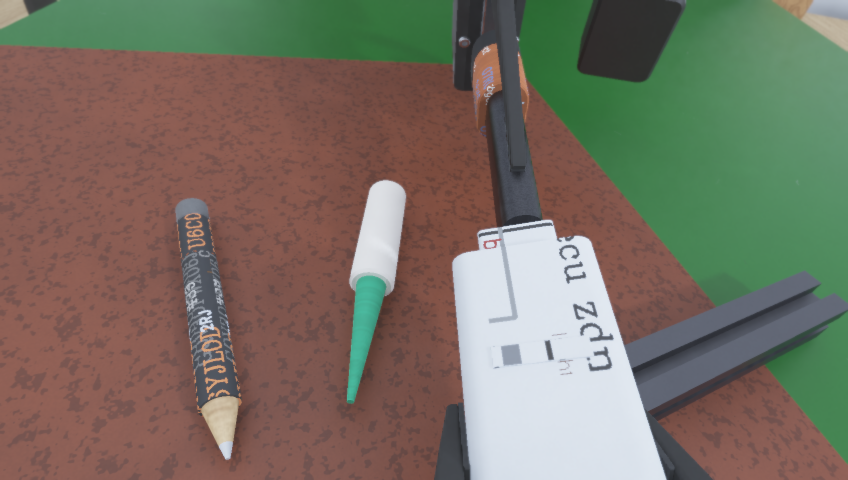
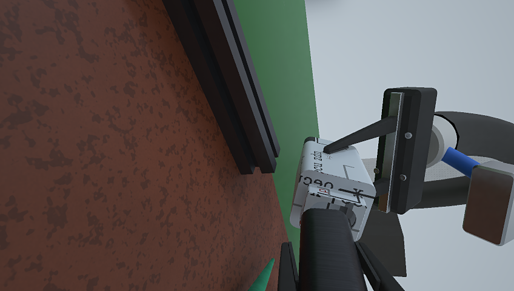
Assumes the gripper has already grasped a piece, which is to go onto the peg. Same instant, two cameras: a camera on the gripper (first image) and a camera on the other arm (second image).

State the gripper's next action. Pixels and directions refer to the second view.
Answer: Turn the piece 10.9° clockwise, as seen from its tail end. Move the piece 3.7 mm left and 3.4 mm toward the camera. Then slide it straight on.
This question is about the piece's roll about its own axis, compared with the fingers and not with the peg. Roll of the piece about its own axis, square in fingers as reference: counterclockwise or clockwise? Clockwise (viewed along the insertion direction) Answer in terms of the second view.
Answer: Counterclockwise
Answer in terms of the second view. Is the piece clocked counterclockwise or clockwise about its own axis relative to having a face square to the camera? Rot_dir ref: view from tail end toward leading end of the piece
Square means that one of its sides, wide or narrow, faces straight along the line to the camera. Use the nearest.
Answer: Counterclockwise
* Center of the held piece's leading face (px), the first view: (517, 255)
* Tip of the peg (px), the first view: (520, 237)
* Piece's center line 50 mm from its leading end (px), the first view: (554, 447)
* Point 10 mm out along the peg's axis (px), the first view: (525, 265)
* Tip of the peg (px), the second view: (324, 221)
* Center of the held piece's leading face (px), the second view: (332, 217)
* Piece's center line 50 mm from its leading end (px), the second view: (327, 176)
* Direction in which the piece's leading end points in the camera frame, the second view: [-0.18, 0.28, -0.94]
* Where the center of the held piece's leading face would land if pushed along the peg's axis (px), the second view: (334, 227)
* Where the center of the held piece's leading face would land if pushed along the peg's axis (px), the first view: (513, 228)
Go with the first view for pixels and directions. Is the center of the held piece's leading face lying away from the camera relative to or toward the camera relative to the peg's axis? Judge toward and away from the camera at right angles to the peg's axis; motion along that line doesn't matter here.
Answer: Toward
